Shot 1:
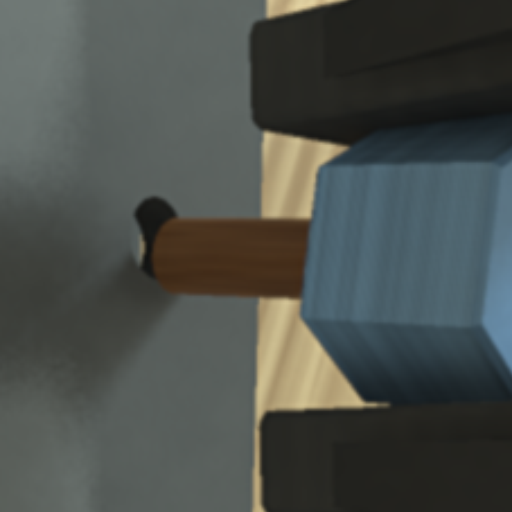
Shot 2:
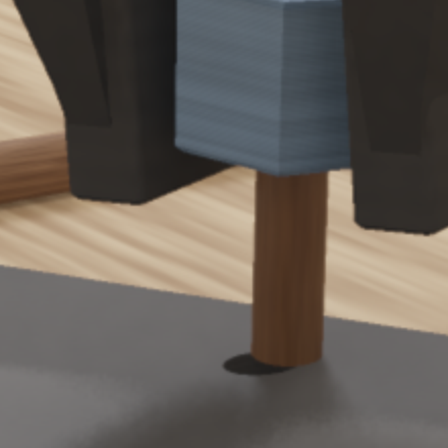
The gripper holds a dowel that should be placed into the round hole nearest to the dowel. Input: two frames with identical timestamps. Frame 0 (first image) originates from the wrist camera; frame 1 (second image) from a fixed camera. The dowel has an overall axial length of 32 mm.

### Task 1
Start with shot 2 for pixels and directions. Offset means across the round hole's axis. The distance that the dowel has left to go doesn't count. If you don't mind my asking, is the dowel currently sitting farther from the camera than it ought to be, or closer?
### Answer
farther

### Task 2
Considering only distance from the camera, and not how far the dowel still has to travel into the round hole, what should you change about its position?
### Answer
Move it closer to the camera

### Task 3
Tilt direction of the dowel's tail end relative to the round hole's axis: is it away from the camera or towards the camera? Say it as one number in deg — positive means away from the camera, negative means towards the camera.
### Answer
-4

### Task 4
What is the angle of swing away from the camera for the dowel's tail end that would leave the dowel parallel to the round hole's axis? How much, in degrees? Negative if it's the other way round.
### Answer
4

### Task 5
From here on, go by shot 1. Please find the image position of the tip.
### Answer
(177, 256)

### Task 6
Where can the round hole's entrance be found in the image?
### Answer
(157, 238)

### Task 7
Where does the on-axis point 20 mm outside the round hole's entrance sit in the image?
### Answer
(379, 207)

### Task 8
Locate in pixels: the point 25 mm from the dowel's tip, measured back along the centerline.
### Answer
(459, 262)

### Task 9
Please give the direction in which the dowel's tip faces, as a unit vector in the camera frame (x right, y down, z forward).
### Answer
[-0.71, -0.13, 0.69]

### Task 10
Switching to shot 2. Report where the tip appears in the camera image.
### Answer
(286, 352)

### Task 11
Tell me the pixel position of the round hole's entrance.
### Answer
(261, 363)

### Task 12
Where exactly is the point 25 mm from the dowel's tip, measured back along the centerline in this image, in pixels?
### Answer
(295, 59)

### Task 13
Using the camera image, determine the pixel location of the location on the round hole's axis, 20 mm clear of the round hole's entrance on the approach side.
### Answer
(245, 124)

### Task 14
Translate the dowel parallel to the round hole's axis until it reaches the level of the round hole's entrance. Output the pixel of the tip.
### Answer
(287, 358)

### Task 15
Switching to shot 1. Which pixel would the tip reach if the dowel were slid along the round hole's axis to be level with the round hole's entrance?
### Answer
(172, 256)

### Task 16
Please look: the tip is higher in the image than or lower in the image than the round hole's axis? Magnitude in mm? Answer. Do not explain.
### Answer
lower, 1.6 mm

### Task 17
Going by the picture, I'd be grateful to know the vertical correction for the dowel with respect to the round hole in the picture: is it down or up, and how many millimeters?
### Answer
Up, 1.6 mm
